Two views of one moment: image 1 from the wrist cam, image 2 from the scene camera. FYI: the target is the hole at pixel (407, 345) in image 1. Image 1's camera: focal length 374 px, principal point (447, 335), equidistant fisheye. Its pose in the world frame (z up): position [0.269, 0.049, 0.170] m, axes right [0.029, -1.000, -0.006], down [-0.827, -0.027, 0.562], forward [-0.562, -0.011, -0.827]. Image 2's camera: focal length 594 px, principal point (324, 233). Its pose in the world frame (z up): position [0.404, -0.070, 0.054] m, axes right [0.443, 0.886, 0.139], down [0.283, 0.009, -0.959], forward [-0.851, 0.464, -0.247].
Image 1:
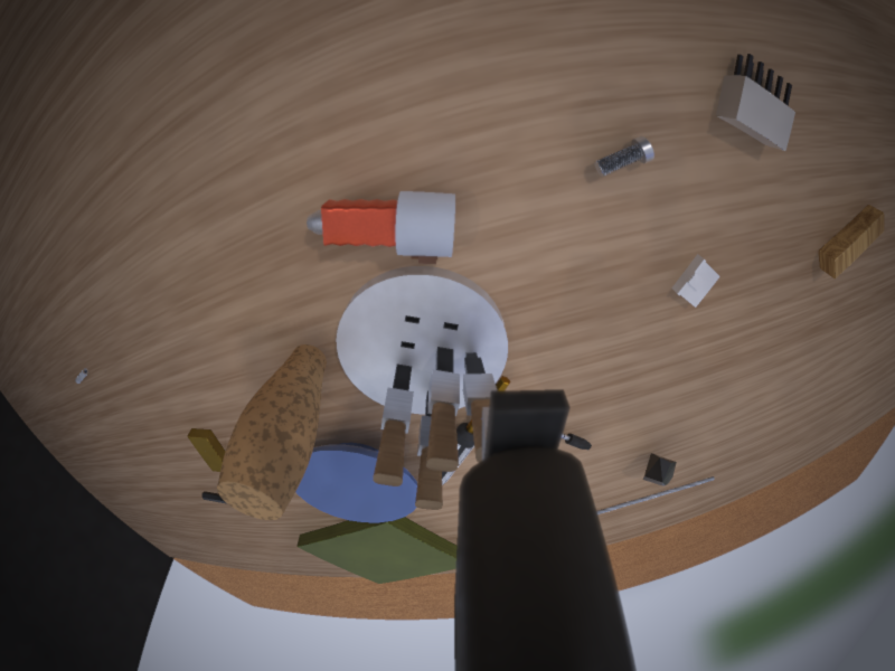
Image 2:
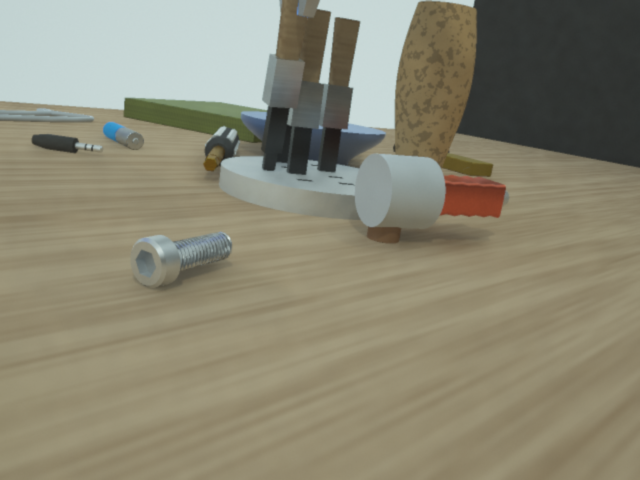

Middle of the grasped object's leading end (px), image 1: (470, 354)
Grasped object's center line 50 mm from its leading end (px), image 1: (482, 404)
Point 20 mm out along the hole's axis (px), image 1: (404, 369)
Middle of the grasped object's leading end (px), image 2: (268, 169)
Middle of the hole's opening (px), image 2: (335, 177)
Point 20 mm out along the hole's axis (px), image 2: (341, 135)
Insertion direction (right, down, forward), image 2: [-0.14, 0.96, 0.25]
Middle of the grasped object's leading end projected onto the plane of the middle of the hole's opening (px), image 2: (268, 171)
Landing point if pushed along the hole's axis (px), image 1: (470, 353)

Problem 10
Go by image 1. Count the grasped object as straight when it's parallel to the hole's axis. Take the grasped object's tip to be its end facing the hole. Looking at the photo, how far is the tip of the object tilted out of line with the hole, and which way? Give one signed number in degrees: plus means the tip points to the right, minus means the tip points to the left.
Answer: -2°

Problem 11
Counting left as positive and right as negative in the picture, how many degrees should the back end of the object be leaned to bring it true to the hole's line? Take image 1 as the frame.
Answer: 2°

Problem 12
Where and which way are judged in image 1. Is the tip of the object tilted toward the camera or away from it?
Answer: away

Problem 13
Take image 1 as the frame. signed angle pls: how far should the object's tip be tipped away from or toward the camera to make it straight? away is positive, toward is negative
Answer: -13°

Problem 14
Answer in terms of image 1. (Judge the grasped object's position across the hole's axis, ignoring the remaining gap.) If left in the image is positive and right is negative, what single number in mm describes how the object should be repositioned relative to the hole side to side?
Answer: +33.6 mm

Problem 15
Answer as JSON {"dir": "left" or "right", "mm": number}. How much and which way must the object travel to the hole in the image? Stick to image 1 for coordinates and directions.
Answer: {"dir": "left", "mm": 33.6}

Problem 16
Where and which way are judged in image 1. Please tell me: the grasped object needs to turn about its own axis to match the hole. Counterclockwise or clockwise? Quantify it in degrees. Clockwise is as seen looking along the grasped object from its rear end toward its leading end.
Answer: Unclear from this view: probably between 21° clockwise and 9° counterclockwise. A closer look or another angle would help.

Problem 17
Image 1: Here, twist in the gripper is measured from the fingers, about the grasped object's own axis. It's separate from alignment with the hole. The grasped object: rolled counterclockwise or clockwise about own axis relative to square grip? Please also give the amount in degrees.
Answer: Can't tell exactly from this view: probably between 12° clockwise and 17° counterclockwise. A closer look or another angle would help.

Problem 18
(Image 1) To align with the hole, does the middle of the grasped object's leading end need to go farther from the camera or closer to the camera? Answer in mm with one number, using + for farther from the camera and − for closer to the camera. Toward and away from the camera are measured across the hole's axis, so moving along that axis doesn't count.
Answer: -3.8
